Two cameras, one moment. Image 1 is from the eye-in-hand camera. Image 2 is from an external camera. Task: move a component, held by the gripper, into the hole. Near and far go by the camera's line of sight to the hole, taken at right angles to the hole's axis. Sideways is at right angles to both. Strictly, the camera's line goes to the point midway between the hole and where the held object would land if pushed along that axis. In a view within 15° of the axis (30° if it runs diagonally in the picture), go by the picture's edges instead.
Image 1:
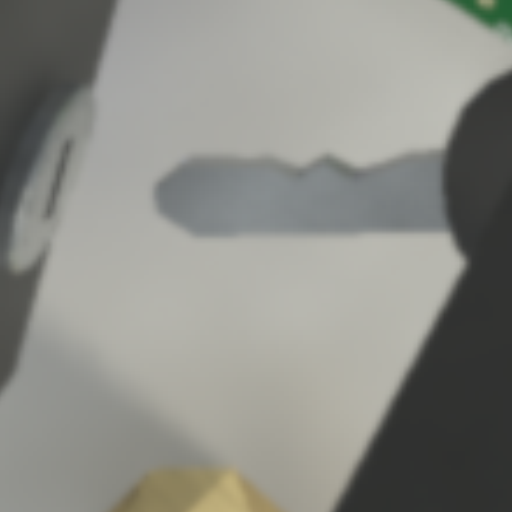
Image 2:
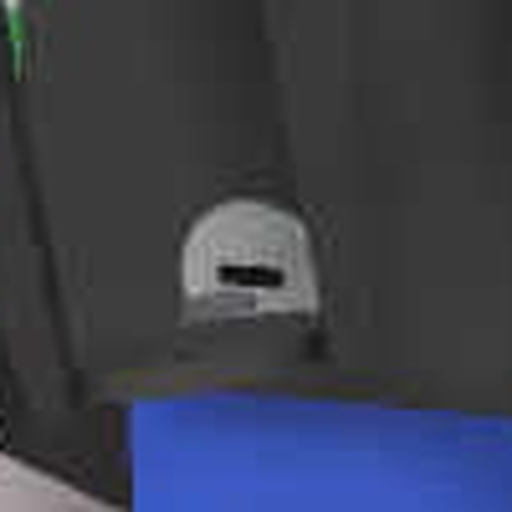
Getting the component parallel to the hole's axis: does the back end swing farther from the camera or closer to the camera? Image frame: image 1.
Farther
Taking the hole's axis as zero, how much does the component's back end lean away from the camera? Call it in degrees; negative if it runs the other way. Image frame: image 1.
-13
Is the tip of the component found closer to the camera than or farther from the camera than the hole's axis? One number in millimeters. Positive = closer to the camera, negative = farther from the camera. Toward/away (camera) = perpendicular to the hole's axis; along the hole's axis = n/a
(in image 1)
0
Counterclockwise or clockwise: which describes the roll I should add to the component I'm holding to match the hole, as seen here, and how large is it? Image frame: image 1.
Clockwise, 11°.
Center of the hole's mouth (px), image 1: (57, 179)
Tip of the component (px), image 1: (158, 196)
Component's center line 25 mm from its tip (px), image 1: (434, 190)
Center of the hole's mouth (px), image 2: (250, 276)
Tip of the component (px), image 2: (226, 298)
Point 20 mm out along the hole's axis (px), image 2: (175, 314)
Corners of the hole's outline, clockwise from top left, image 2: (217, 263), (283, 268), (283, 289), (217, 284)
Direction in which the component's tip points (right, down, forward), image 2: [-0.09, -0.18, 0.98]
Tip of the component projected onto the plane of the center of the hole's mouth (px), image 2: (257, 282)
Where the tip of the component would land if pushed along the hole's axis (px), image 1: (62, 168)
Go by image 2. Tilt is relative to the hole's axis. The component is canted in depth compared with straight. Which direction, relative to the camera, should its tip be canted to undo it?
Toward the camera
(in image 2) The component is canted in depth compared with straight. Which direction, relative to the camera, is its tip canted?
Away from the camera
